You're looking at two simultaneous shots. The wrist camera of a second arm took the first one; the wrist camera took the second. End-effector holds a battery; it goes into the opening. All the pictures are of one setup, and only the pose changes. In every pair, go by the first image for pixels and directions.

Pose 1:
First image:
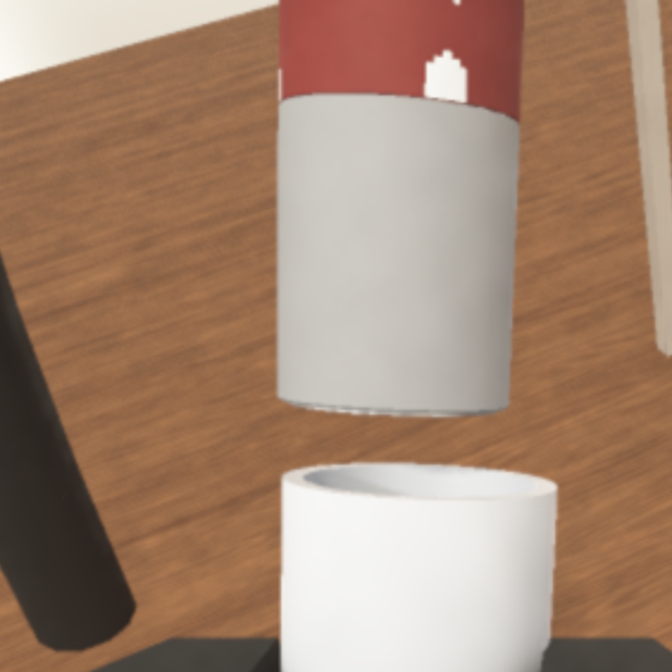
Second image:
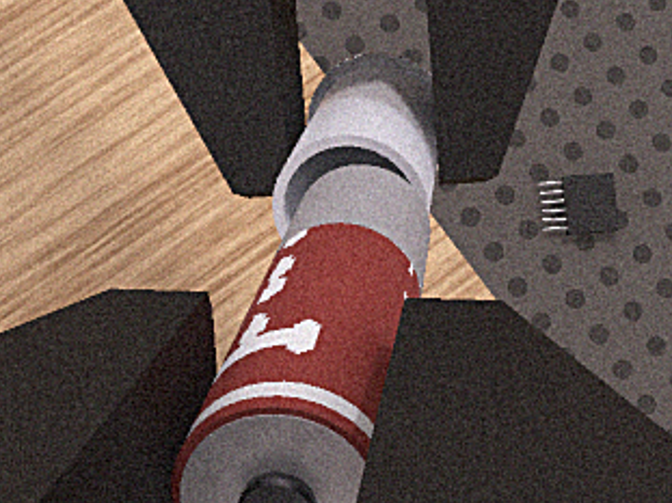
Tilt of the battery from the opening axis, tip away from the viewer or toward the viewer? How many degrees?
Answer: 0°
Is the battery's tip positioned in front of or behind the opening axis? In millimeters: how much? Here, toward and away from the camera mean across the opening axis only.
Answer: 1 mm behind
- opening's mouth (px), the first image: (422, 480)

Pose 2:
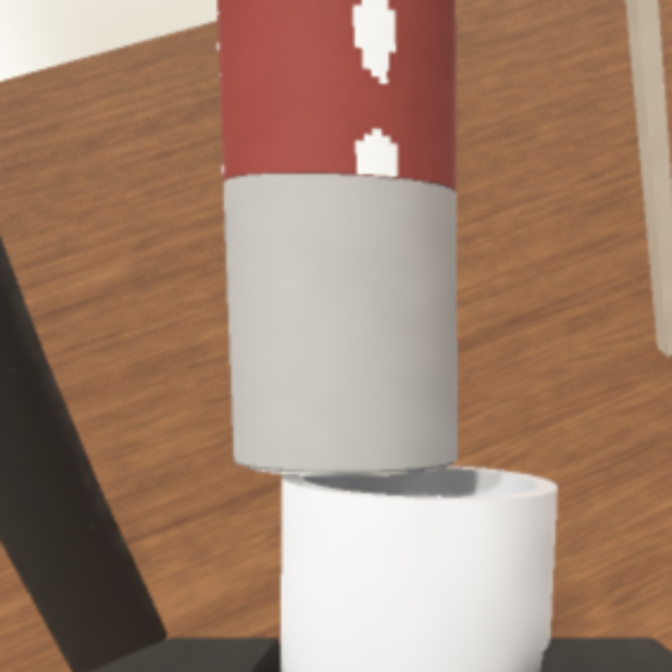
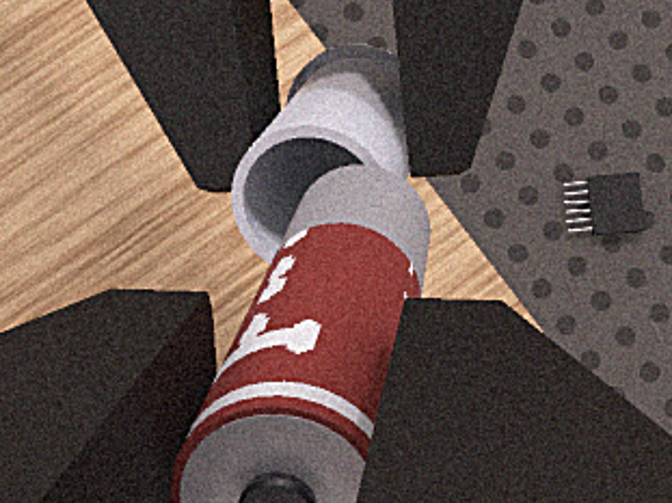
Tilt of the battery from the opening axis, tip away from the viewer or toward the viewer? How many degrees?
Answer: 1° toward
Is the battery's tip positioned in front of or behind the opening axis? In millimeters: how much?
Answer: 4 mm behind
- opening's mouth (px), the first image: (422, 480)

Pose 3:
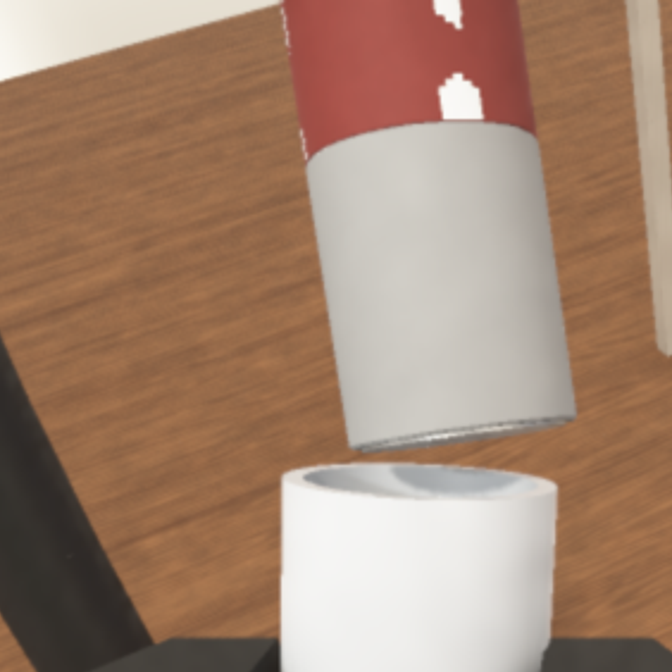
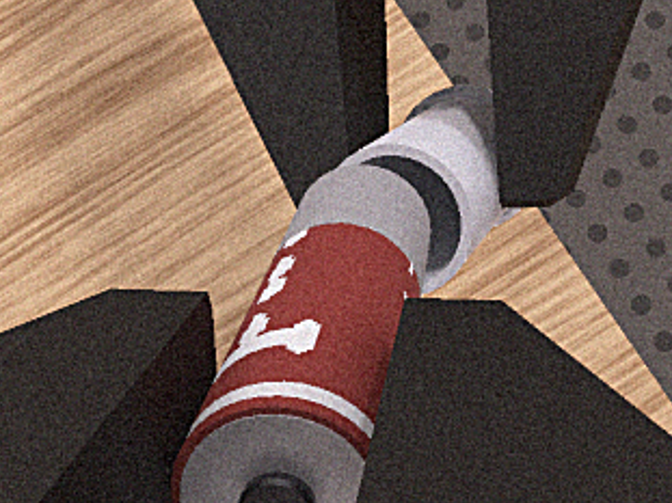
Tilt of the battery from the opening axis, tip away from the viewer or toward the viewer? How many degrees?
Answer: 8° toward
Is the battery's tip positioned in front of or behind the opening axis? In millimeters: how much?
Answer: 0 mm
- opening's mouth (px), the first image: (422, 480)

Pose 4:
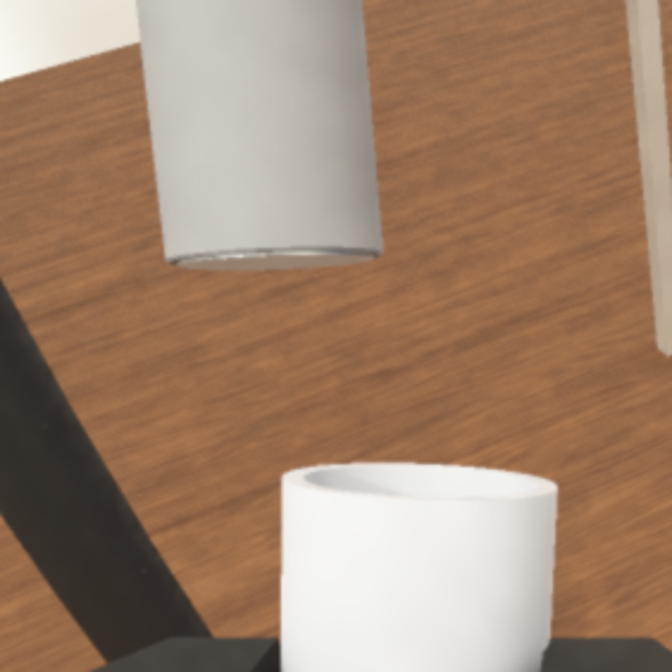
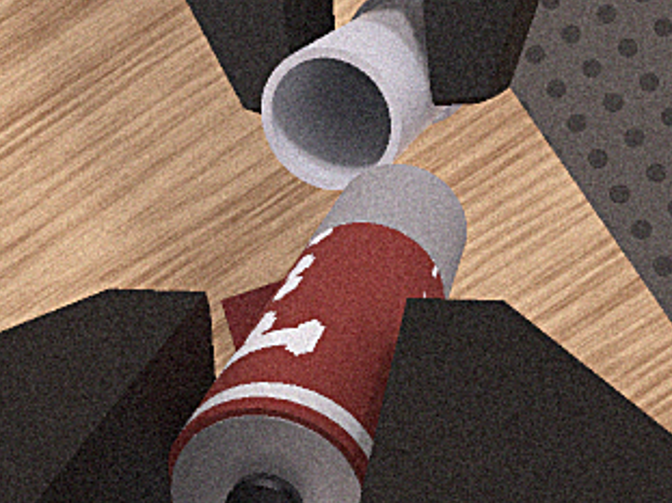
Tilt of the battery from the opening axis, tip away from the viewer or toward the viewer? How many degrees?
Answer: 2° toward
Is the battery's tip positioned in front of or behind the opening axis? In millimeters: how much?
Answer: 10 mm behind
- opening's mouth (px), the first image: (422, 480)
